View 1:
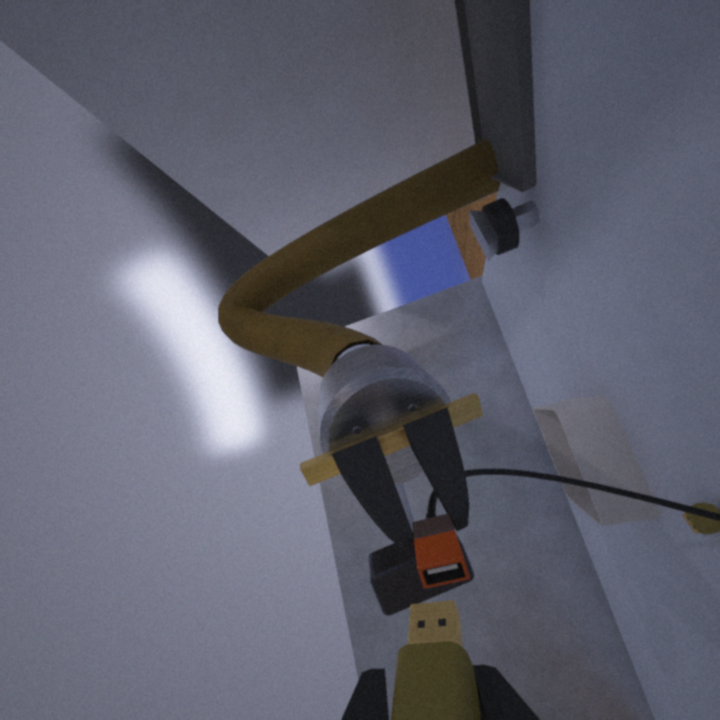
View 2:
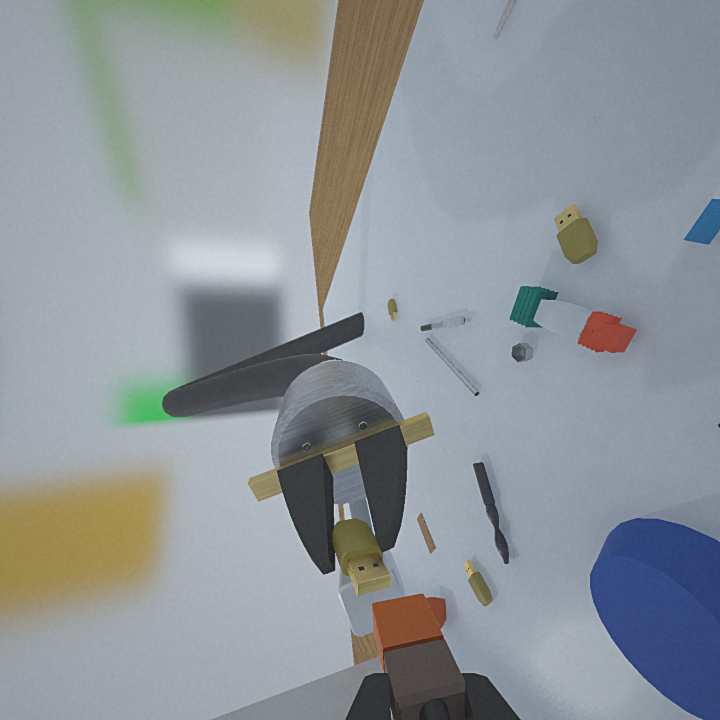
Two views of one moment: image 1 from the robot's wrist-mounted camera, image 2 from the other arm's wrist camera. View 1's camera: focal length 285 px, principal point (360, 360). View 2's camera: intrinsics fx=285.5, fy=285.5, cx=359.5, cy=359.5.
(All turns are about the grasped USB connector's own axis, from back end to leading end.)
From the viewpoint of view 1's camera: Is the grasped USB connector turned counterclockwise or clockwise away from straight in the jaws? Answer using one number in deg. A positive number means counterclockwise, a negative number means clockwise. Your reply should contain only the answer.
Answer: +20.6
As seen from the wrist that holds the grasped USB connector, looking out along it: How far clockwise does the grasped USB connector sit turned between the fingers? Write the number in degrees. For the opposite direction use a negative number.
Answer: -20.6
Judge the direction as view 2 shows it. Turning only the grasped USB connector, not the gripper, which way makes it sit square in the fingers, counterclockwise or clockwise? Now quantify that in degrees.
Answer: 20.6° counterclockwise
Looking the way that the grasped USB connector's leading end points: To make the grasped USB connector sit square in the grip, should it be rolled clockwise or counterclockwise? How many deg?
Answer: 20.6° clockwise
